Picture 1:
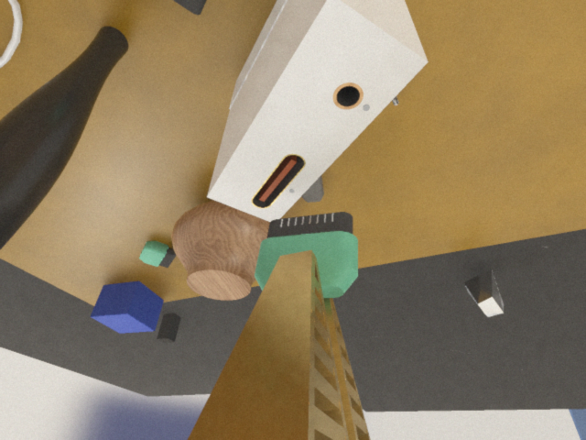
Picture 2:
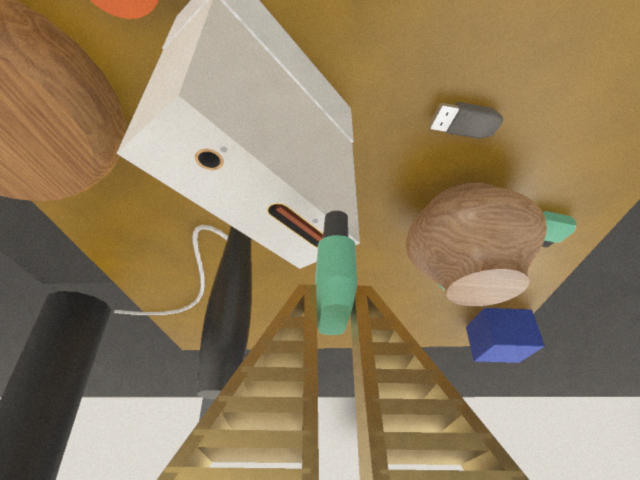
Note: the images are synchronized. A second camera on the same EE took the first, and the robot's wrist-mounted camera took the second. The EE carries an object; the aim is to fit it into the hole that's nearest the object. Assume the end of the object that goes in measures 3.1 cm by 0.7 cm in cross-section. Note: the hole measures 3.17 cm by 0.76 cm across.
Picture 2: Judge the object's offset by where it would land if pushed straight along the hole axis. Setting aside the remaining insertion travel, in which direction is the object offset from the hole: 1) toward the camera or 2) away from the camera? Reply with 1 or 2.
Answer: 1
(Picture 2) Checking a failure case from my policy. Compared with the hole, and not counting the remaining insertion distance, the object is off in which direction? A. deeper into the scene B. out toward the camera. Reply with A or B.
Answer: B
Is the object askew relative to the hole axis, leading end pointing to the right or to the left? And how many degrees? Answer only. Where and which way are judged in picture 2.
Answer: Right, 0.7 degrees
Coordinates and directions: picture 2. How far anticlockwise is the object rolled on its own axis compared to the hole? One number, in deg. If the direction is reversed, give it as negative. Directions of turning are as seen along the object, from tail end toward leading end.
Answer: -40.9
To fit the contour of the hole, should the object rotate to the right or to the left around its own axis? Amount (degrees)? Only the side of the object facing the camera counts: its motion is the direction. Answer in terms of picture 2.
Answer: Left, 40.9 degrees
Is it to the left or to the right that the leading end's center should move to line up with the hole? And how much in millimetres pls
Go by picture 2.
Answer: Left, 11 mm
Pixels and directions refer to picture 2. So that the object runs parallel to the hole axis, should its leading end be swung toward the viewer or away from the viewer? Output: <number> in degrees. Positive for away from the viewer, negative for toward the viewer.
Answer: 3.9
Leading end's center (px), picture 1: [309, 221]
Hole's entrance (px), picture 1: [276, 183]
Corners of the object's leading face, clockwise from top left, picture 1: [267, 219], [350, 210], [353, 222], [274, 230]
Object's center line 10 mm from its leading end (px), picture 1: [307, 244]
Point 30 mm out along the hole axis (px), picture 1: [269, 252]
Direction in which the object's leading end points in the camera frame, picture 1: [0.13, -0.79, 0.60]
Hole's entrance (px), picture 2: [301, 227]
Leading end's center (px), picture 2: [333, 237]
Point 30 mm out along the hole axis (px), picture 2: [298, 301]
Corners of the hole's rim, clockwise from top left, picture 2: [263, 210], [279, 201], [334, 242], [319, 249]
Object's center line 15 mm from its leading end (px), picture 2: [333, 279]
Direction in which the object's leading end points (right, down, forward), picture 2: [0.03, -0.85, 0.52]
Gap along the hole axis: 11 mm
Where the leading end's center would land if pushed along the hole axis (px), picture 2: [332, 210]
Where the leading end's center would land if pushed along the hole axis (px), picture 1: [310, 197]
